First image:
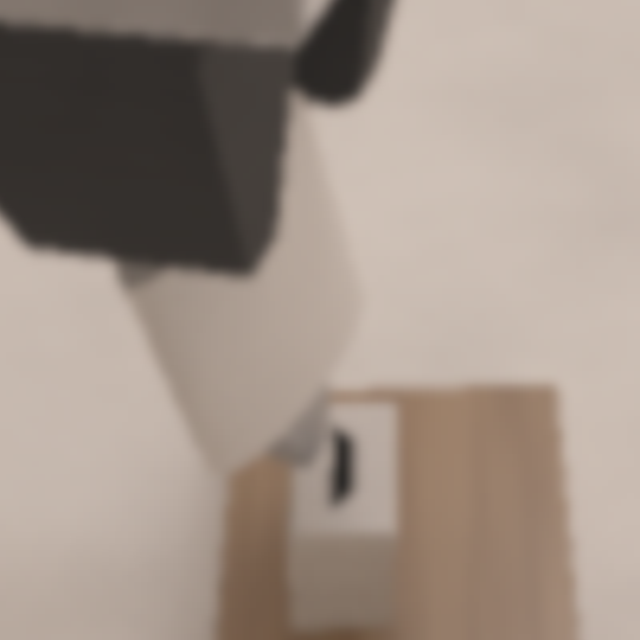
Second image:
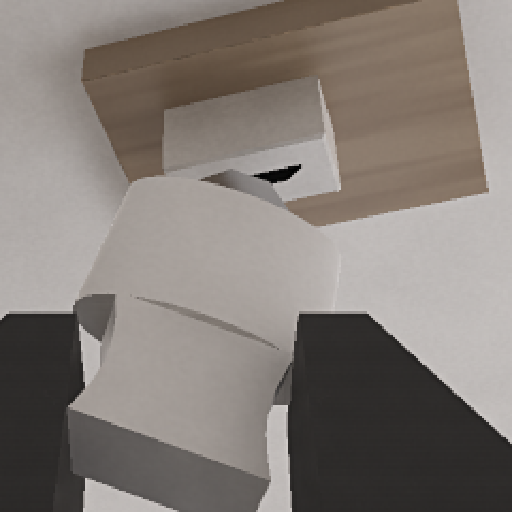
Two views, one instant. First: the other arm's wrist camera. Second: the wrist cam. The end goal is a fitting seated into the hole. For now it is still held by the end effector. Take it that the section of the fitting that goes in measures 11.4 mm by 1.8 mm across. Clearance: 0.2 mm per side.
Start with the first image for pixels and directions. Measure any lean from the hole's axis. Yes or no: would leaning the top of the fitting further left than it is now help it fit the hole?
no
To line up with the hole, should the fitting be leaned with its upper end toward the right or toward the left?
Its upper end should be leaned toward the right.
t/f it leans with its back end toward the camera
true
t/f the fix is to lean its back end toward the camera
false
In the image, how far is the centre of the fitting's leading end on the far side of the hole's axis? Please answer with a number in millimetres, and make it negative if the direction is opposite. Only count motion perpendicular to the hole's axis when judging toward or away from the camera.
0.1
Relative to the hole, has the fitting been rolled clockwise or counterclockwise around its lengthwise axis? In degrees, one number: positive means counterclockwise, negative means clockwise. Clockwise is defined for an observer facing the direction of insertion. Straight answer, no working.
-31
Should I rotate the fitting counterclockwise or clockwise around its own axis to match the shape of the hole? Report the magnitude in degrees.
counterclockwise, 31°
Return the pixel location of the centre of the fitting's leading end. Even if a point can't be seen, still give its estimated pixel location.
[317, 450]
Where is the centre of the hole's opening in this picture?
[343, 466]
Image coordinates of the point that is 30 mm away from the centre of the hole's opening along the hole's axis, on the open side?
[338, 143]
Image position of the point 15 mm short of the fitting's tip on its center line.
[267, 322]
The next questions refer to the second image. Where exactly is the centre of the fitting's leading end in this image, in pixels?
[249, 178]
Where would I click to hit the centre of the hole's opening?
[253, 181]
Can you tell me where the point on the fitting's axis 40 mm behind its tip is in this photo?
[171, 430]
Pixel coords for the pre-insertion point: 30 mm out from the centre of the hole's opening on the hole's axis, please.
[266, 400]
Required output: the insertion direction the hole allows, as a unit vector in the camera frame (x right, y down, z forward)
[0.00, -0.68, 0.73]
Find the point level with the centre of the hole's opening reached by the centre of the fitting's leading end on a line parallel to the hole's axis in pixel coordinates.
[248, 167]
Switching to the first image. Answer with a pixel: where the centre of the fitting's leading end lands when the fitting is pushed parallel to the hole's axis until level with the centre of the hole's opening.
[317, 466]
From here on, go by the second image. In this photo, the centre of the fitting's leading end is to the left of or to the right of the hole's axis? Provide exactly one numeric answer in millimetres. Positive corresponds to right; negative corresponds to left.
-0.4
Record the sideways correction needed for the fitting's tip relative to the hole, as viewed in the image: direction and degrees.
Left, 11°
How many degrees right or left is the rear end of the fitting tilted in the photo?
11° left.
